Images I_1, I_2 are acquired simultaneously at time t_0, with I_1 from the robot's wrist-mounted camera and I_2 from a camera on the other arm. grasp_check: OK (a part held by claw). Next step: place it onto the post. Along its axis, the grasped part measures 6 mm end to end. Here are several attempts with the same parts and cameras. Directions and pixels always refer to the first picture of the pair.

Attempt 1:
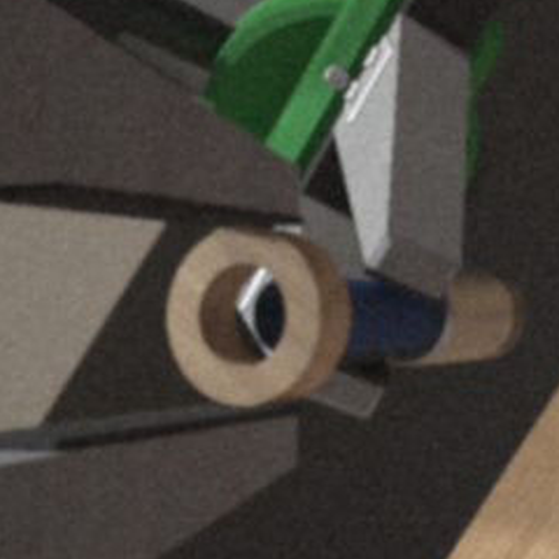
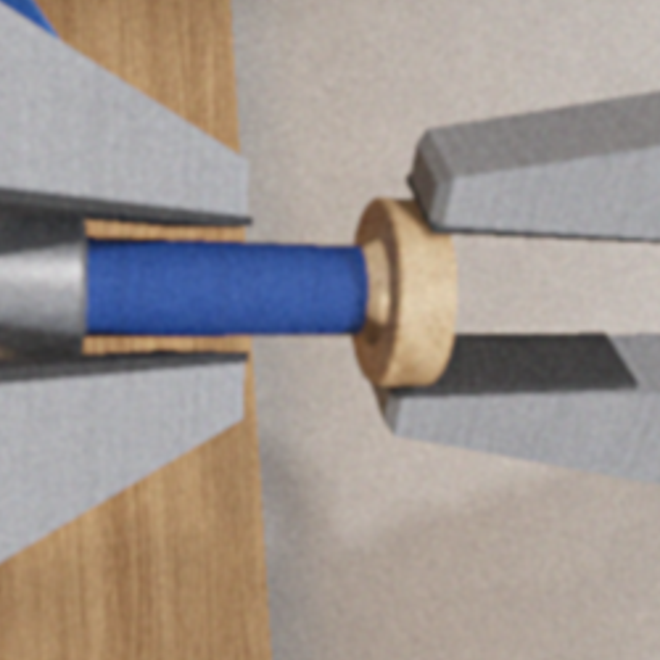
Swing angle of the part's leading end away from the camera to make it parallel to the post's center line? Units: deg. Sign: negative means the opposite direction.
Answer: 0
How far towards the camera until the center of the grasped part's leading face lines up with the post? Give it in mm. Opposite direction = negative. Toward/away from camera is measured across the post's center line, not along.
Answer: 0.0
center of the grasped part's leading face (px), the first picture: (277, 315)
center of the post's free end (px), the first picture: (286, 315)

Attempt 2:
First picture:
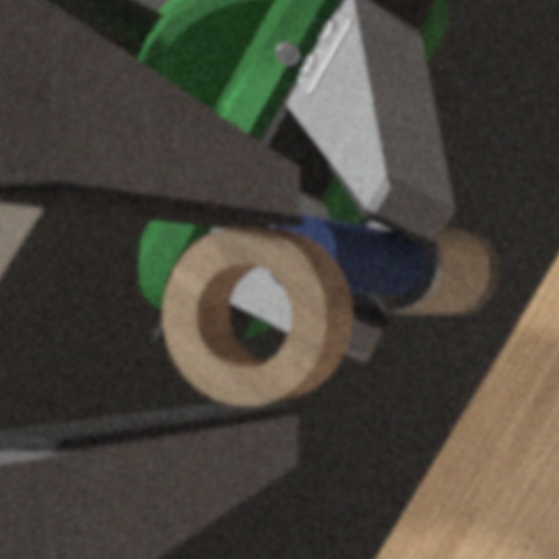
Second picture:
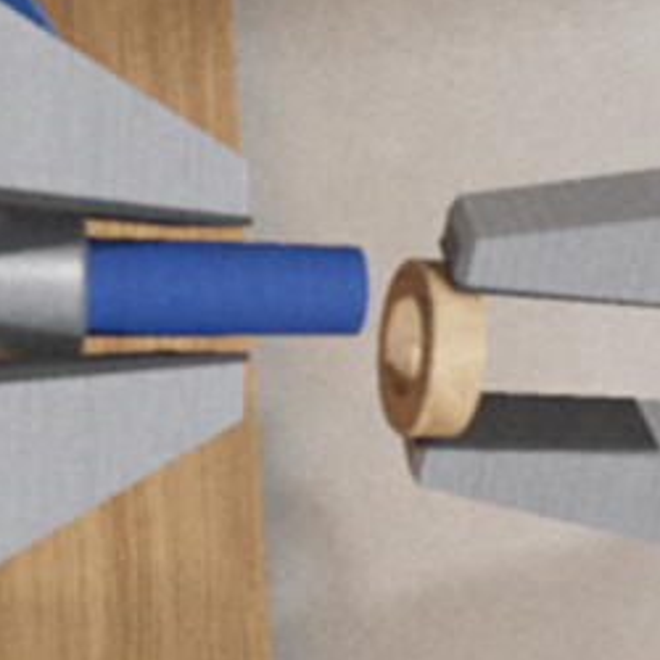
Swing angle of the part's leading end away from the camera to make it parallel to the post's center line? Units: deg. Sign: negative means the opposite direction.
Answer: 1
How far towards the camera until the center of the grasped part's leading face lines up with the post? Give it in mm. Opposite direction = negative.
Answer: -1.4
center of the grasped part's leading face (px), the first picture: (274, 313)
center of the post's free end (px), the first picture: (299, 252)

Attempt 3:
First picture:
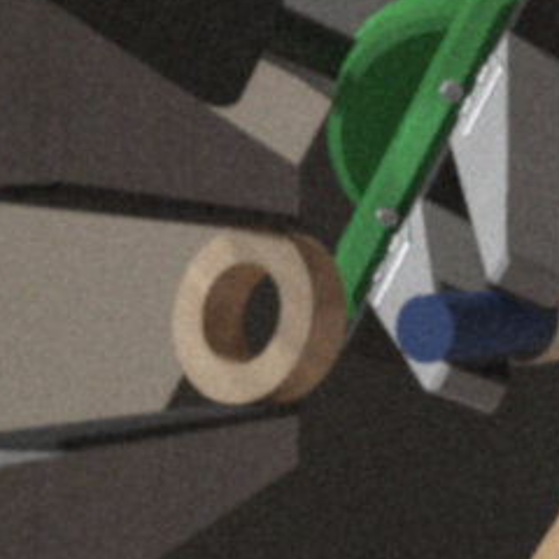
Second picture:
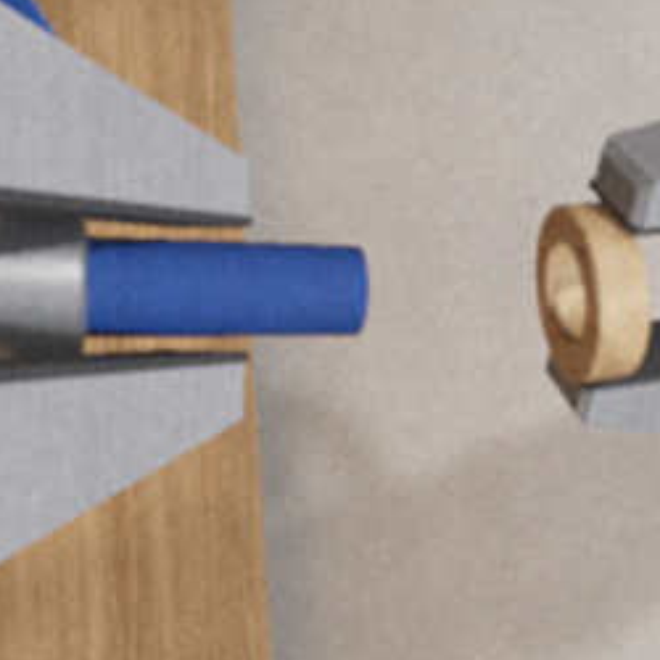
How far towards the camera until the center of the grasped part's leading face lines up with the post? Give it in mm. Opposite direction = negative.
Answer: 4.1
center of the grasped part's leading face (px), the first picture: (279, 317)
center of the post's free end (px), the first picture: (424, 329)

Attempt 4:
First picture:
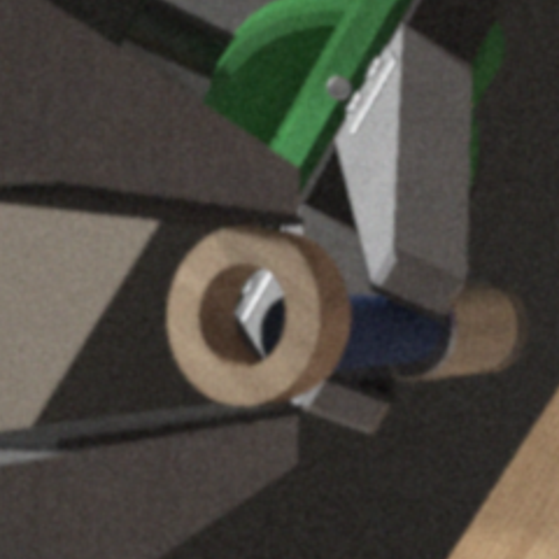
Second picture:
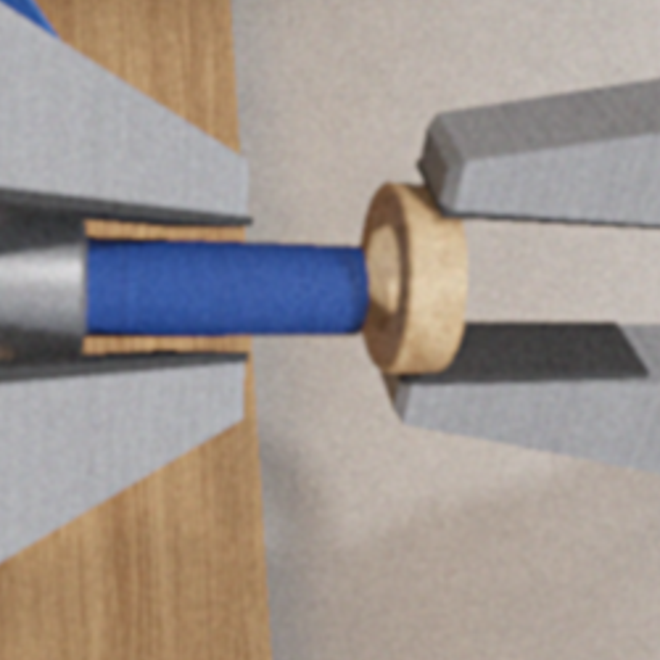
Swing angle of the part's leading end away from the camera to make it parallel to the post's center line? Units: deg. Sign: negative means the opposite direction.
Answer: 0
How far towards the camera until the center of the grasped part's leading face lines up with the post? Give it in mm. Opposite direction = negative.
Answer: 0.6
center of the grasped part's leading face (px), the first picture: (277, 315)
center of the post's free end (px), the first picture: (293, 333)

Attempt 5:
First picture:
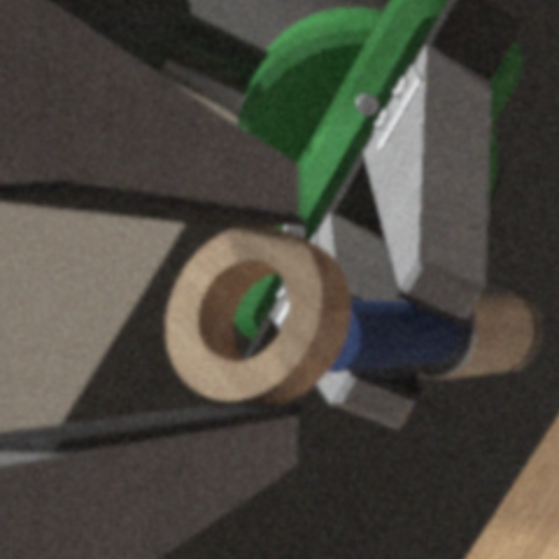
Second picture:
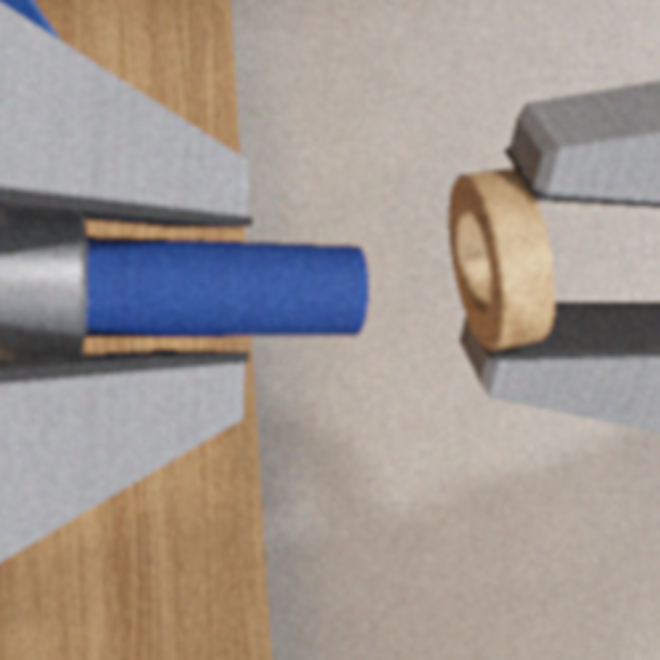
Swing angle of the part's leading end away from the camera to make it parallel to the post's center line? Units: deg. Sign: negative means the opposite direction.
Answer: -2
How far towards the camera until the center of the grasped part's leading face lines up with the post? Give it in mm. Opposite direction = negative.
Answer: -2.9
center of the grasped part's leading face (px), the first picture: (276, 320)
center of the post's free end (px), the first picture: (328, 336)

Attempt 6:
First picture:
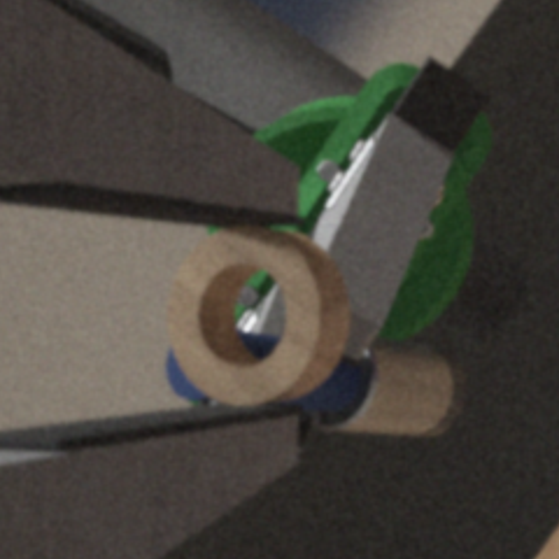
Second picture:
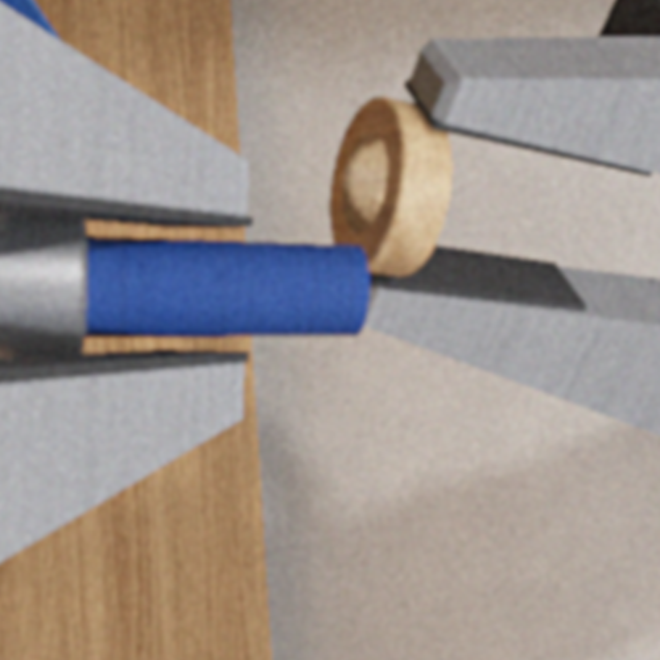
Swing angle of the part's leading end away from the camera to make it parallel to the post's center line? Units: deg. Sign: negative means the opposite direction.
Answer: -5
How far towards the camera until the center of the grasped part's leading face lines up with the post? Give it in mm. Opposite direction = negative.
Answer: -14.5
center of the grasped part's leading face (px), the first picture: (277, 315)
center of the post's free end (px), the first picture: (196, 361)
